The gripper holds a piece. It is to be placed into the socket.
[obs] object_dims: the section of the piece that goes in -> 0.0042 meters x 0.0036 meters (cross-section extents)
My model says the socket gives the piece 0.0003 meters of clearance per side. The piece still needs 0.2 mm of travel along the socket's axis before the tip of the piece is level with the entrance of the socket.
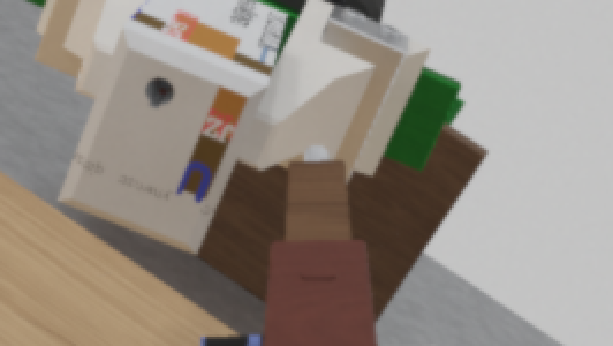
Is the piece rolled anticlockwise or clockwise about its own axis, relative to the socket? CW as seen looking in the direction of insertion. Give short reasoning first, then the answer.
Across its leading end, its midline runs from (304, 156) to (328, 155)
Matched to the socket, that would run from (305, 151) to (327, 160)
So it's rolled about 24° anticlockwise
Answer: Anticlockwise
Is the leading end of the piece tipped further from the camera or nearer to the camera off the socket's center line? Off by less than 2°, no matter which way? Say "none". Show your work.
If it were straight, the piece would be seen about 18° from end-on
It's seen about 19° from end-on
Its back end leans 19 - 18 = 1° further from the camera, so its leading end points nearer to the camera
Answer: none
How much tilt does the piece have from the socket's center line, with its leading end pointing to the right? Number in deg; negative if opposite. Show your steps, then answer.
Leading end at (316, 156)
50 mm back along its center line: (319, 311)
If it were straight, that would be at (301, 305)
The difference has a component of 19.2 px to the right
At about 9.42 px/mm, that's 19.2 / 9.42 = 2.0 mm
Its back end leans asin(2.0 / 50) = 2° that way, so its leading end points to the left
Answer: -2
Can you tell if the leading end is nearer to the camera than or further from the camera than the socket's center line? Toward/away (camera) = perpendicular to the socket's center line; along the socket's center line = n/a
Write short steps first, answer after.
Leading end at (316, 156), socket at (159, 91)
Gap along the axis ≈ 0.2 mm
Pushed straight in, it lands at (316, 155)
Its miss has a component of 12.0 px further from the camera
Scale that way ≈ 6.59 px/mm
Offset = 12.0 / 6.59 = 1.8 mm
Answer: Further
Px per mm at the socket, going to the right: 7.1
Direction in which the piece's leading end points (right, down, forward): [-0.04, -0.33, 0.94]
